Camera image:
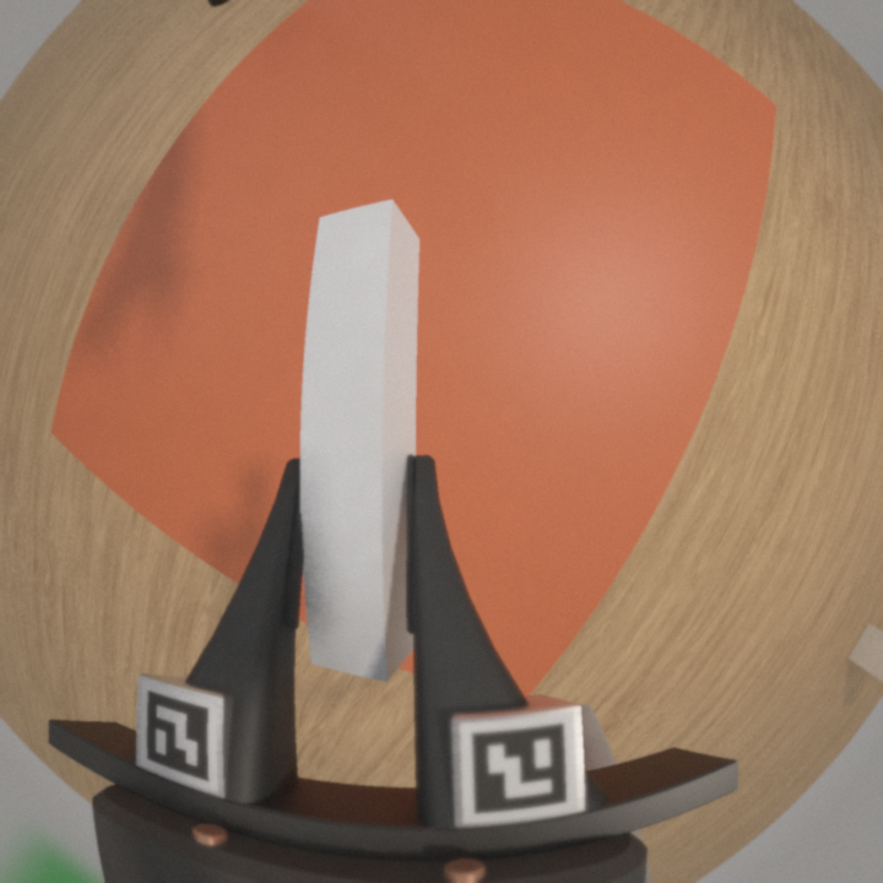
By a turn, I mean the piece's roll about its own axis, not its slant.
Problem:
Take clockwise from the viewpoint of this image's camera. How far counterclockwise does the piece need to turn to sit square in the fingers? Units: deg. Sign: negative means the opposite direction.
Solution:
-16
